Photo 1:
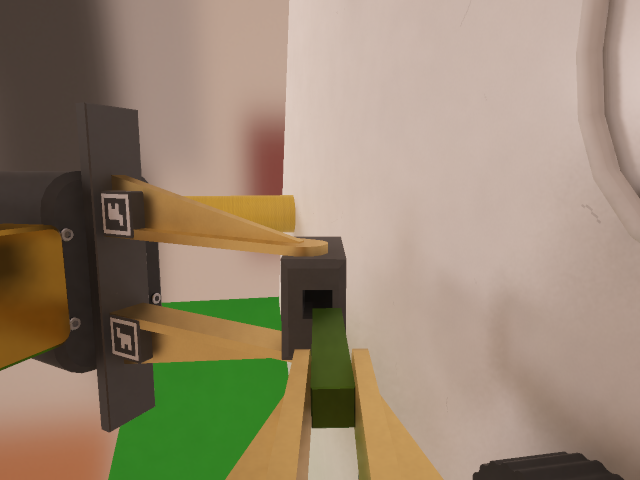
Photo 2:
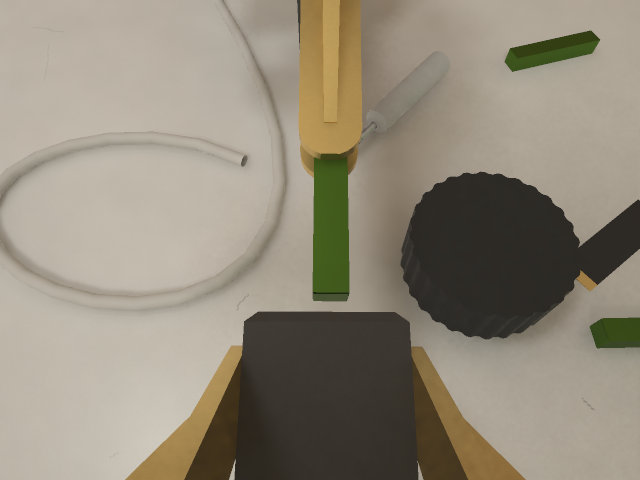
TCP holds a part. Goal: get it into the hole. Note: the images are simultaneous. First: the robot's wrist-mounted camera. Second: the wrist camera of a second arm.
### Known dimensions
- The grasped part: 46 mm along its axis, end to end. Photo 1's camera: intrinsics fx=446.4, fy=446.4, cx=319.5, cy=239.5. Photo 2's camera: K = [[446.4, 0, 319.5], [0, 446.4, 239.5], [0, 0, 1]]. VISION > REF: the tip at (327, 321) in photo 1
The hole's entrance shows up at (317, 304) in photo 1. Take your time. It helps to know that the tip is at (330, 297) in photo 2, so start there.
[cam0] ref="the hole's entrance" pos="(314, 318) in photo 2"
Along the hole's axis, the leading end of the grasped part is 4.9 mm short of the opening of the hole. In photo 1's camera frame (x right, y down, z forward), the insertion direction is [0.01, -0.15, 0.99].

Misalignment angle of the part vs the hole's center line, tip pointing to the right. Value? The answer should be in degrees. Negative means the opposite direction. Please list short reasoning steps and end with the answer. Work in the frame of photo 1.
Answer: Tip at (327, 321)
30 mm back along its center line: (330, 369)
If it were straight, that would be at (327, 369)
The difference has a component of 2.7 px to the right
At about 4.78 px/mm, that's 2.7 / 4.78 = 0.6 mm
Its rear end leans asin(0.6 / 30) = 1° that way, so its tip points to the left
Answer: -1
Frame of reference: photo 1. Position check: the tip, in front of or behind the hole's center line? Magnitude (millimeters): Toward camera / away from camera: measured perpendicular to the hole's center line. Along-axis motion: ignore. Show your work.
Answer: Photo 1: tip at (327, 321), hole at (317, 304)
Photo 2: tip at (330, 297), hole at (314, 318)
Let g be the gap along the axis, d the offset away from photo 1's camera, and s the offset to the right in photo 1
s ≈ 2.8 mm
In photo 1 it looks 4.4 mm out along the axis: 0.29 g + 0.96 d - 0.04 s = 4.4
In photo 2 it looks 4.5 mm out along the axis: 0.99 g + 0.01 d - 0.15 s = 4.5
Solving: g = 4.9 mm, d = 3.2 mm
Answer: 3.2 mm behind
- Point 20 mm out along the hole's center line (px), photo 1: (316, 329)
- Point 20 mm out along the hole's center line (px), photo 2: (315, 228)
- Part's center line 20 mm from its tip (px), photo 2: (330, 213)
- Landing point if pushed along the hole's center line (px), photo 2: (330, 320)
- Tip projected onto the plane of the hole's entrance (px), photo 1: (327, 315)
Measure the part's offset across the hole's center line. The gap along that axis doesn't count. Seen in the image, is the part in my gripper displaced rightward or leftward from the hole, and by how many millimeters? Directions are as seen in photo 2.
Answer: Rightward, 3.3 mm
